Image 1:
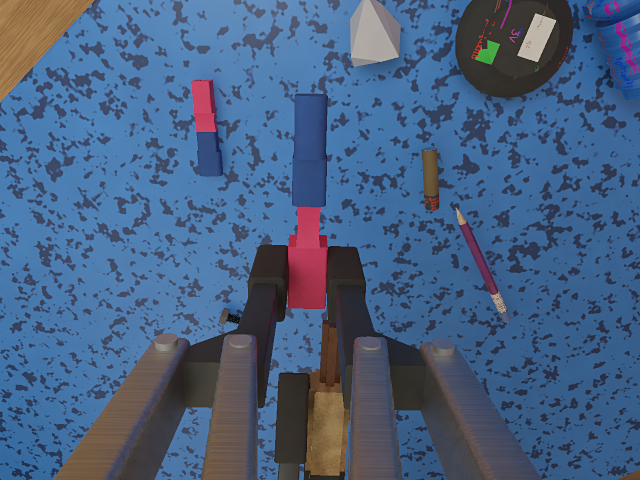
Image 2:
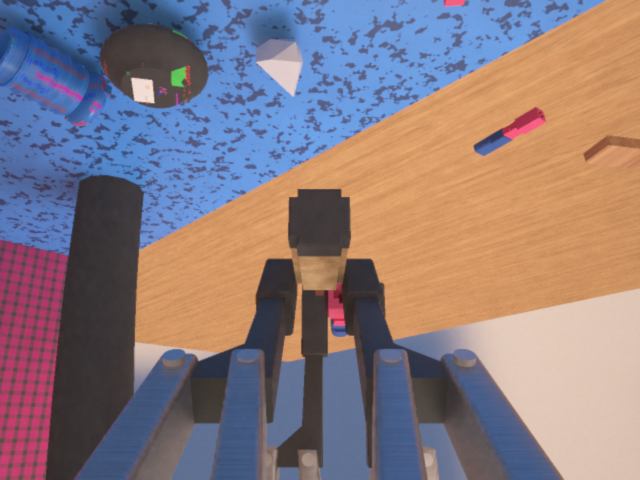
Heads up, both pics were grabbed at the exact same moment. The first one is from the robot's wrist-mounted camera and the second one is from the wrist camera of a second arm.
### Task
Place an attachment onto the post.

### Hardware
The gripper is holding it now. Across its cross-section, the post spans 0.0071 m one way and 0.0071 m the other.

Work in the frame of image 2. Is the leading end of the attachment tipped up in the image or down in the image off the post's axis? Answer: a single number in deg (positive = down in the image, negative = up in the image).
2

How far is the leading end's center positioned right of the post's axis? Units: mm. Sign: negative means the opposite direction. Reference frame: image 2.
9

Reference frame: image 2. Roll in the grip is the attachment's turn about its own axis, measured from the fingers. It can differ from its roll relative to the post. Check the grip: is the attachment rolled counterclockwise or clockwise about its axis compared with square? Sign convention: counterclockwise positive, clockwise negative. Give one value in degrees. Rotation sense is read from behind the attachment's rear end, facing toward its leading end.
0

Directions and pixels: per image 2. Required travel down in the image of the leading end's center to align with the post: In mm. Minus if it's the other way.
-1

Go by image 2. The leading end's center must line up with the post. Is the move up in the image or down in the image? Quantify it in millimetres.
1 mm up

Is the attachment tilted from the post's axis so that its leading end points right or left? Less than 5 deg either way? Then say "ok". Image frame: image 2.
ok

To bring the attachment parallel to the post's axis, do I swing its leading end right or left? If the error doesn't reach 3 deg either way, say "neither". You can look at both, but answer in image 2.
neither

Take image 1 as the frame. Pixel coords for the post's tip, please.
(333, 322)

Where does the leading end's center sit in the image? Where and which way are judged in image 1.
(306, 300)

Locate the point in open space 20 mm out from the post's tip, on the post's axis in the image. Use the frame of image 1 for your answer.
(336, 267)

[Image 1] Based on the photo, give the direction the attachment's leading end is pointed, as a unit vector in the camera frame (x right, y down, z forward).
[-0.03, 0.95, 0.32]

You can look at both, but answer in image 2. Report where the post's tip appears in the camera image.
(319, 286)

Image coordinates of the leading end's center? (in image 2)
(343, 293)

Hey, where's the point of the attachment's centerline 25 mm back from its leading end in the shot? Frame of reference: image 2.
(341, 305)

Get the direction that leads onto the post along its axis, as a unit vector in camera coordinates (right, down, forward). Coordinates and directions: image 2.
[0.00, -0.34, -0.94]

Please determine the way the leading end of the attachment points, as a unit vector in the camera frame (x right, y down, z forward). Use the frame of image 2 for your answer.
[-0.02, -0.31, -0.95]

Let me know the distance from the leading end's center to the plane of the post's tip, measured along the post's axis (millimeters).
8

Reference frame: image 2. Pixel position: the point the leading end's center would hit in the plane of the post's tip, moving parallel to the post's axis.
(344, 288)

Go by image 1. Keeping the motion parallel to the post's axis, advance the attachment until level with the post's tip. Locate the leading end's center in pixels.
(305, 322)

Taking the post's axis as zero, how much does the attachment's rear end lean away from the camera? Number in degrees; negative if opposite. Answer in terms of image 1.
2

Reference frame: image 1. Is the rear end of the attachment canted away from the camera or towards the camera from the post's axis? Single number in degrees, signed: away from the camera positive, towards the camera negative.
2
